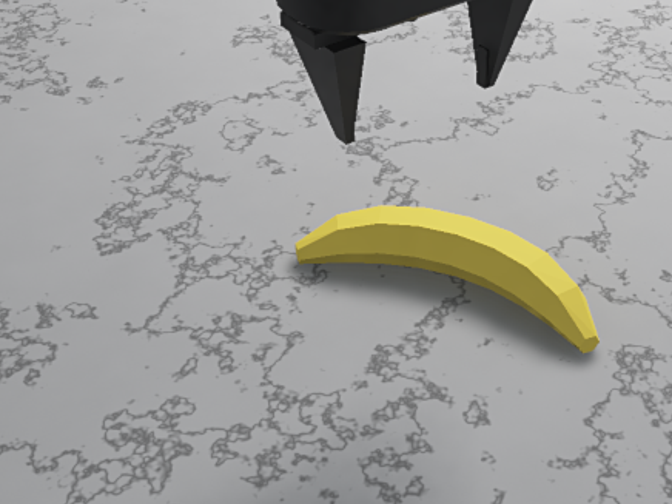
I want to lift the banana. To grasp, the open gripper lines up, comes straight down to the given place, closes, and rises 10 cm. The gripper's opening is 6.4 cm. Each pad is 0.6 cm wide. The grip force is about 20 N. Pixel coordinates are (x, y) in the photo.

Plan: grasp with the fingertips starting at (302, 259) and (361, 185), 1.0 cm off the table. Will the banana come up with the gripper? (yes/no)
no
